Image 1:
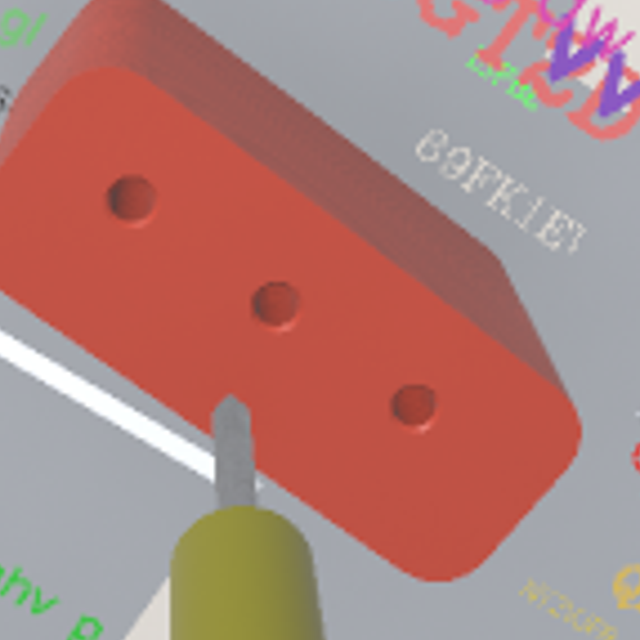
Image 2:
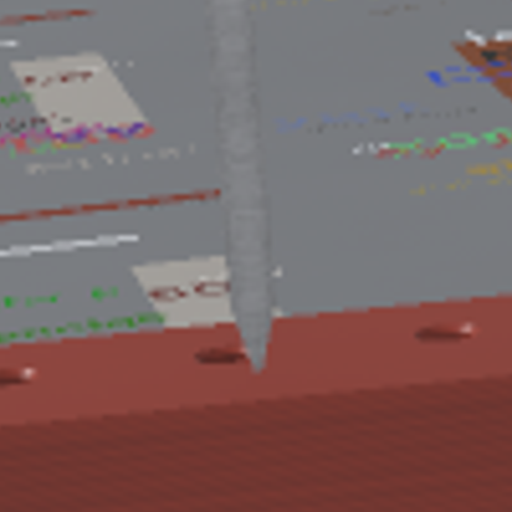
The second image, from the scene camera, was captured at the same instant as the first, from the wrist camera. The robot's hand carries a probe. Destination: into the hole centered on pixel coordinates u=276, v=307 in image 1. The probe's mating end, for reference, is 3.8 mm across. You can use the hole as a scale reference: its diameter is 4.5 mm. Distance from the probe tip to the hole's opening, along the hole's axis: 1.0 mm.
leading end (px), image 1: (229, 397)
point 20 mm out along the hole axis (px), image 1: (286, 375)
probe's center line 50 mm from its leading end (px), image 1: (246, 625)
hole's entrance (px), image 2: (226, 355)
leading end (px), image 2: (258, 371)
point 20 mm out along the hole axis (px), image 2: (205, 120)
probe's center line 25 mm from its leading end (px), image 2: (234, 69)
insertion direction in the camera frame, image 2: [0.10, 0.97, 0.24]
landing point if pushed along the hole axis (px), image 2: (259, 383)
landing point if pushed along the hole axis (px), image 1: (229, 393)
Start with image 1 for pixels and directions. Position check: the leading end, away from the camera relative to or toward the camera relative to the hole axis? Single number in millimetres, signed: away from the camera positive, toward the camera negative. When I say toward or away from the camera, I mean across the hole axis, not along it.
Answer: 8.9
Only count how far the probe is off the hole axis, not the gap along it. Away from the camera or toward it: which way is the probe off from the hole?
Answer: away
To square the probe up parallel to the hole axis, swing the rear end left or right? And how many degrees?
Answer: 0 degrees
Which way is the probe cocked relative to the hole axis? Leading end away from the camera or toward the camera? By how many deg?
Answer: 0 degrees
